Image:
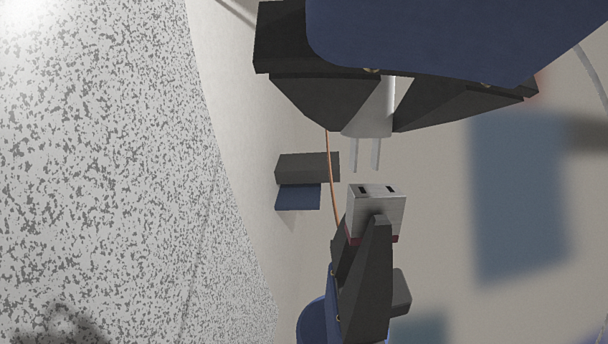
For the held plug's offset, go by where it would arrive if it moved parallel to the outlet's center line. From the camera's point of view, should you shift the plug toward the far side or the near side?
The near side
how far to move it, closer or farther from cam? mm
closer, 23 mm
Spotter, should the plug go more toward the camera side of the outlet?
Yes
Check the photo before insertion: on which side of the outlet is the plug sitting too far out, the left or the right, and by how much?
The left, 7 mm
